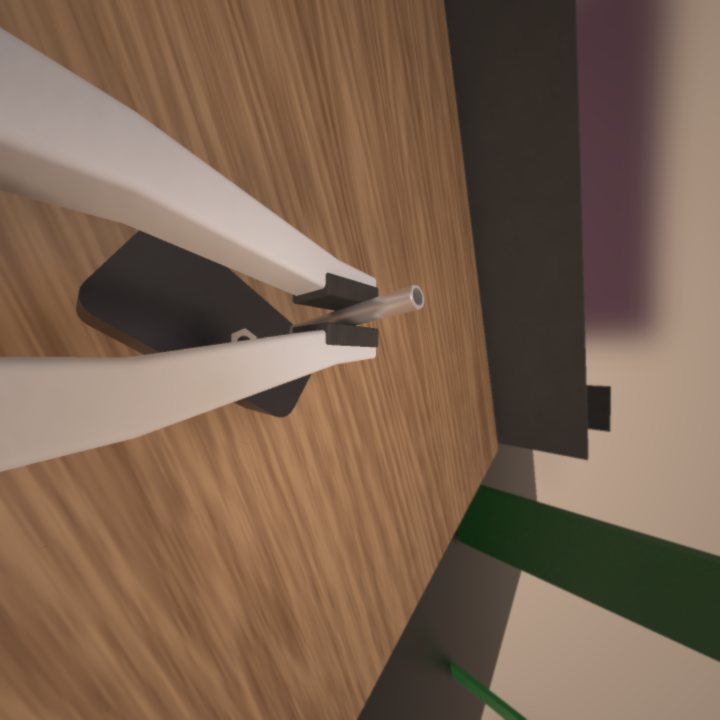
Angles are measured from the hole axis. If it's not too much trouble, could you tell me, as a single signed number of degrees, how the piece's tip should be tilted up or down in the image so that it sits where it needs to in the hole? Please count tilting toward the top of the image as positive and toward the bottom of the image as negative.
+5°
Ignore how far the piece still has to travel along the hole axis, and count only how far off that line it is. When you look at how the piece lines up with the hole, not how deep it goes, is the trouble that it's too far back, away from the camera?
Yes
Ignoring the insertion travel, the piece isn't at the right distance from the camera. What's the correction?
Bring it closer to the camera.
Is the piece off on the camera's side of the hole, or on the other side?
the other side
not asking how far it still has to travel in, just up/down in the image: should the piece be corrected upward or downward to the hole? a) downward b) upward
a
